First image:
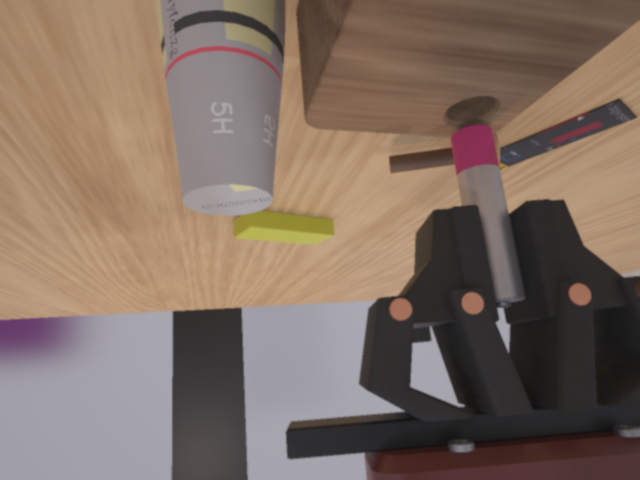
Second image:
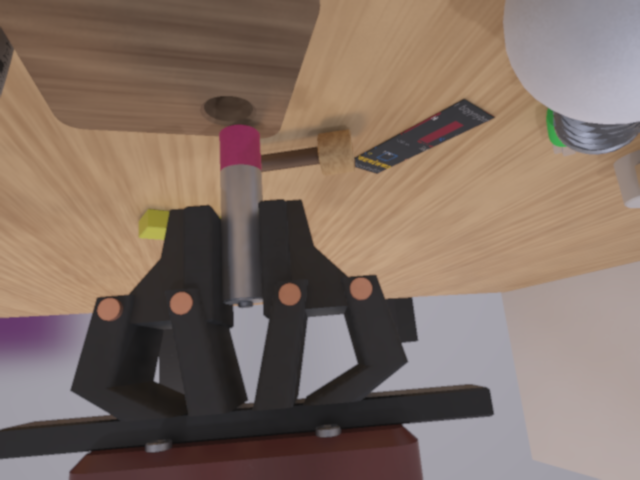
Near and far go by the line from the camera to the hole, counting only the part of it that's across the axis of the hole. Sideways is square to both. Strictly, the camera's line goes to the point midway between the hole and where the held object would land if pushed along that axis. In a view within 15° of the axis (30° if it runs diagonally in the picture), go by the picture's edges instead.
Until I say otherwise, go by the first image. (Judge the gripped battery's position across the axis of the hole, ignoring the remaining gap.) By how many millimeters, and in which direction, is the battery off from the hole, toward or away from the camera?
6.1 mm away from the camera

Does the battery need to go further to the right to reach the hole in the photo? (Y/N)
Y

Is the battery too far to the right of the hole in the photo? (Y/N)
N

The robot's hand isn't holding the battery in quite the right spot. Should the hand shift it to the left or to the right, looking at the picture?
It should shift it to the right.
